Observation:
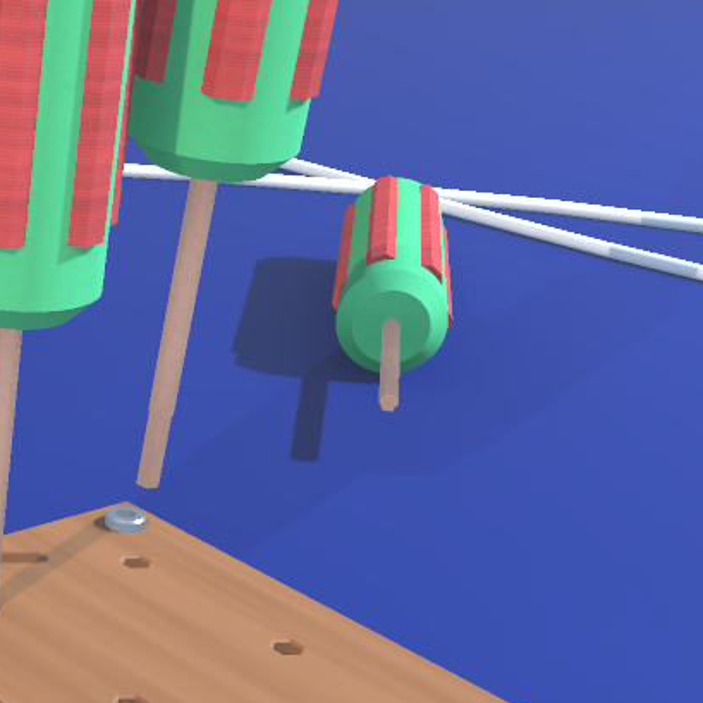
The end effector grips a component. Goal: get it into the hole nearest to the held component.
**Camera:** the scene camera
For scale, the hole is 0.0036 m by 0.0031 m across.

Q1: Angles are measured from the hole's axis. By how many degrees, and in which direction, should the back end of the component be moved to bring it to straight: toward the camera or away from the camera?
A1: 2°, away from the camera
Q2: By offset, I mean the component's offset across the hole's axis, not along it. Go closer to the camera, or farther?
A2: Closer.
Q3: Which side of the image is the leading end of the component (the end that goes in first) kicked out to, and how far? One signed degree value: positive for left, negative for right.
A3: 3°
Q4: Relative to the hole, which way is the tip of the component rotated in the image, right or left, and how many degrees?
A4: Left, 3 degrees
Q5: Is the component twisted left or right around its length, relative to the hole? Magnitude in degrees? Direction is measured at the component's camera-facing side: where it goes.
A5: Can't tell exactly from this view: probably between 17° left and 15° right. I'd look again from closer, or from another side.
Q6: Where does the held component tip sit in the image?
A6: (147, 484)
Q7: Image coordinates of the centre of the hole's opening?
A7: (135, 561)
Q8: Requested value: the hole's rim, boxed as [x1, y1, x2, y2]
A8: [122, 556, 148, 566]
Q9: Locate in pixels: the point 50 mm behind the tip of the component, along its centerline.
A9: (221, 86)
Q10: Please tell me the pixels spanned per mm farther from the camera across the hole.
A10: 3.4
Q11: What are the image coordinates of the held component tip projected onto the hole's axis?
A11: (145, 486)
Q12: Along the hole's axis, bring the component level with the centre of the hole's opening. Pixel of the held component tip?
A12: (137, 559)
